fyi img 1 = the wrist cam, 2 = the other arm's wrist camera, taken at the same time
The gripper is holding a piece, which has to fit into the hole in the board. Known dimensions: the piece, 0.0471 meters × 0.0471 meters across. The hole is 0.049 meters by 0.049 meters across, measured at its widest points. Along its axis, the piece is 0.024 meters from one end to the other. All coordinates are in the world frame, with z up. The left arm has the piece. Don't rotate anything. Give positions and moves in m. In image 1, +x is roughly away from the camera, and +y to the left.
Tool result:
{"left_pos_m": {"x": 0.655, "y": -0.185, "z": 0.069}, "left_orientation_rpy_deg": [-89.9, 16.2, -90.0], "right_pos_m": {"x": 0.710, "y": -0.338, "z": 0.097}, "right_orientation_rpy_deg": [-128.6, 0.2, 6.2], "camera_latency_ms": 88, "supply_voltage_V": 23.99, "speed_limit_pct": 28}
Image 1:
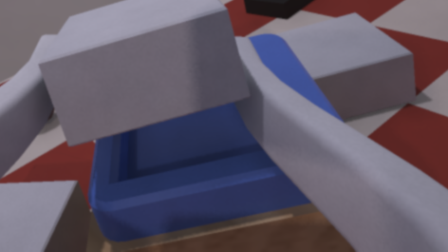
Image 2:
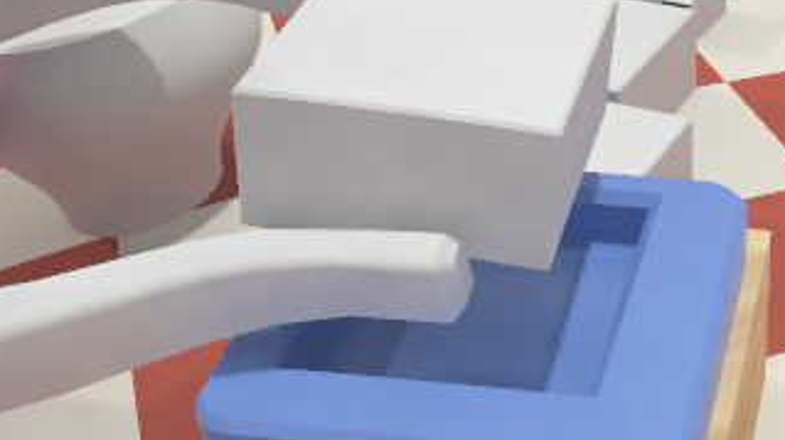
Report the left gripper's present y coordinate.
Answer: -0.185 m

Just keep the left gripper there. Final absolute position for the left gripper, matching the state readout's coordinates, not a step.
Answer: {"x": 0.655, "y": -0.185, "z": 0.069}

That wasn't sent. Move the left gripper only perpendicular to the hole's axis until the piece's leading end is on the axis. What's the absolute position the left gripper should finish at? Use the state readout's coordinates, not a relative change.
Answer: {"x": 0.662, "y": -0.194, "z": 0.069}
